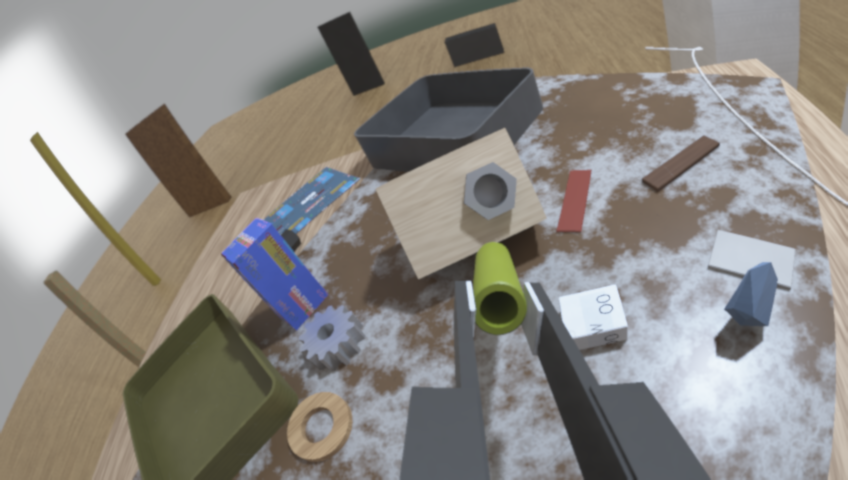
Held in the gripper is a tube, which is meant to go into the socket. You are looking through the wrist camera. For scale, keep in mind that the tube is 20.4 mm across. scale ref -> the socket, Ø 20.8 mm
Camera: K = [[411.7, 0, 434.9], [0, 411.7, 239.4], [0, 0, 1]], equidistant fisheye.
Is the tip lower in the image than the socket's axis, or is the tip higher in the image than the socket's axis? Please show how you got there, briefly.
Tip at (493, 259), socket at (490, 190)
Gap along the axis ≈ 3.7 mm
Pushed straight in, it lands at (492, 258)
Its miss has a component of 67.6 px down in the image
Scale that way ≈ 1.66 px/mm
Offset = 67.6 / 1.66 = 40.7 mm
Answer: Lower
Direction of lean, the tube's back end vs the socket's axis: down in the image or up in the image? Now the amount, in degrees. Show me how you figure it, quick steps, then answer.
Tip at (493, 259)
50 mm back along its center line: (495, 278)
If it were straight, that would be at (505, 272)
The difference has a component of 6.0 px down in the image
At about 2.07 px/mm, that's 6.0 / 2.07 = 2.9 mm
Its back end leans asin(2.9 / 50) = 3° that way, so its tip points up in the image
Answer: Down, 3°
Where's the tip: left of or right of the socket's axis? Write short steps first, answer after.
Tip at (493, 259), socket at (490, 190)
Gap along the axis ≈ 3.7 mm
Pushed straight in, it lands at (492, 258)
Its miss has a component of 2.0 px right
Scale that way ≈ 1.65 px/mm
Offset = 2.0 / 1.65 = 1.2 mm
Answer: Right
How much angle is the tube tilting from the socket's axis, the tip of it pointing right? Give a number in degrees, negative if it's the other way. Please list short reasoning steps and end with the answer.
Tip at (493, 259)
50 mm back along its center line: (495, 278)
If it were straight, that would be at (505, 272)
The difference has a component of 9.9 px left
At about 2.07 px/mm, that's 9.9 / 2.07 = 4.8 mm
Its back end leans asin(4.8 / 50) = 6° that way, so its tip points right
Answer: 6
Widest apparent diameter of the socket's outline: 35 px
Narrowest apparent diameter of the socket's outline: 34 px
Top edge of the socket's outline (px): (490, 173)
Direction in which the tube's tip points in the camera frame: [0.12, -0.14, 0.98]
